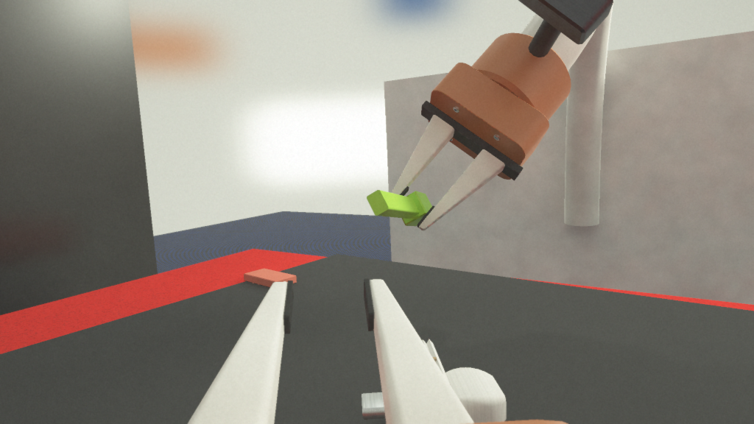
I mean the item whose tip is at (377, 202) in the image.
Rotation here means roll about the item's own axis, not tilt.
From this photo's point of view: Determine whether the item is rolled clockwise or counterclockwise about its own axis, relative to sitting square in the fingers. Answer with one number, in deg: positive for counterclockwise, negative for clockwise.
-24
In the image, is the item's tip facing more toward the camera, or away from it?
Toward
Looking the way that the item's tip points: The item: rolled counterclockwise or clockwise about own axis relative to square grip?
Counterclockwise
